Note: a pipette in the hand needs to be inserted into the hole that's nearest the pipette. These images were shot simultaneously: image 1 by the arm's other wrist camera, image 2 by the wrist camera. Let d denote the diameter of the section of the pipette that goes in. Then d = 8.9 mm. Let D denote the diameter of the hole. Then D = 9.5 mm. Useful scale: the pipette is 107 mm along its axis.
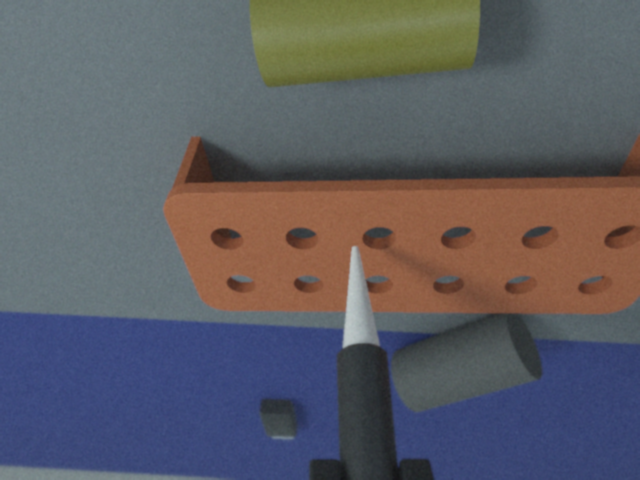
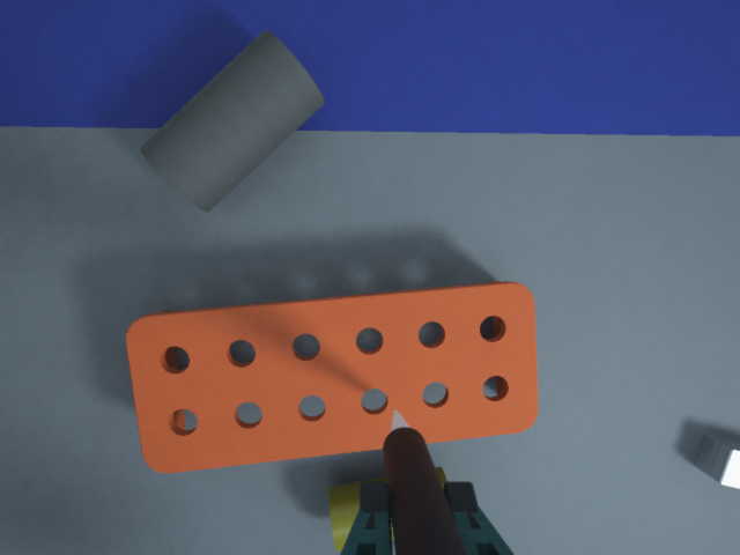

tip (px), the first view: (355, 248)
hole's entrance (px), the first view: (379, 238)
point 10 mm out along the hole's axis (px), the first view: (380, 266)
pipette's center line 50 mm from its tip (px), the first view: (367, 441)
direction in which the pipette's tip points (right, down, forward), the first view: [-0.01, -0.81, 0.59]
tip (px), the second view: (395, 412)
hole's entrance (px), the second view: (374, 401)
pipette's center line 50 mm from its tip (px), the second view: (412, 481)
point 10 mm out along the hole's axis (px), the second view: (377, 413)
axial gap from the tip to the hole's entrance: 5.7 mm
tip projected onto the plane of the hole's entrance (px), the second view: (393, 406)
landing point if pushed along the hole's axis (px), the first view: (355, 232)
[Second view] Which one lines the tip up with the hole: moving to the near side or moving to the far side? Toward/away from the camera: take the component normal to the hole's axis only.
near side
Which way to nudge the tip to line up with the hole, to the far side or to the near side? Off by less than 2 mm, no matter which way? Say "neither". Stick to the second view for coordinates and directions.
near side
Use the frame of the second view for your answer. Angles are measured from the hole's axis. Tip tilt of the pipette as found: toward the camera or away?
As found, the tip is tilted 6° away from the camera.
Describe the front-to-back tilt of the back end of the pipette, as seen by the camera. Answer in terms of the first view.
Leaning away from the camera
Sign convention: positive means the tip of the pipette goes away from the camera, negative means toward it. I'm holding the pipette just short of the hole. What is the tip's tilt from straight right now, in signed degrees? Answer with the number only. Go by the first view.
-5
